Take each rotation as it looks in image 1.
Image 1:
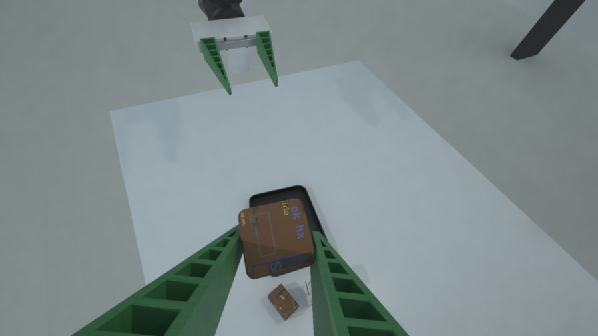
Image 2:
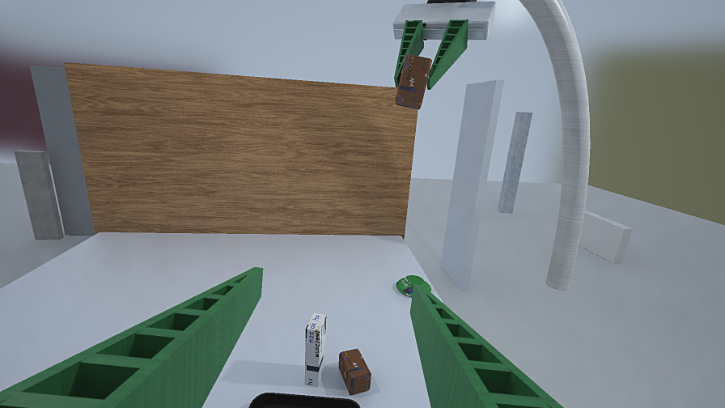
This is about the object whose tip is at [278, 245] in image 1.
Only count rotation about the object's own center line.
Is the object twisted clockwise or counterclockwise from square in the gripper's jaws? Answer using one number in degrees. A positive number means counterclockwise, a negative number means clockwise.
19
